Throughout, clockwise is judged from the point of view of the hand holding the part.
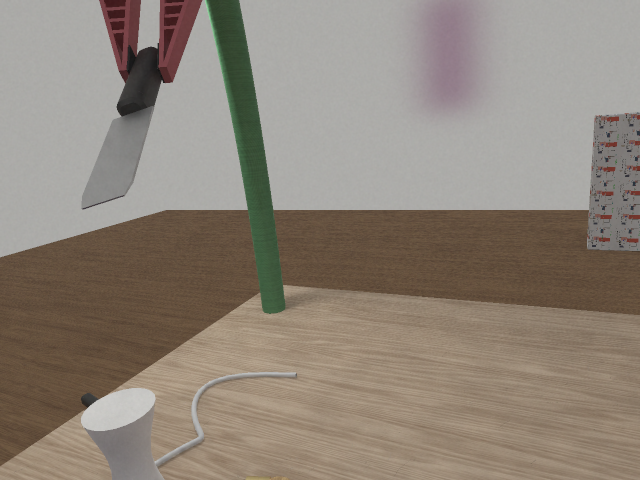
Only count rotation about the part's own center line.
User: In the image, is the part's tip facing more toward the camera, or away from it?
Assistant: Toward
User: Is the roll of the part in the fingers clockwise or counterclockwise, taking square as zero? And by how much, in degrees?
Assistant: 14° clockwise
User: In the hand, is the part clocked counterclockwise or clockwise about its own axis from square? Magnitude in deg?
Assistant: 14° clockwise
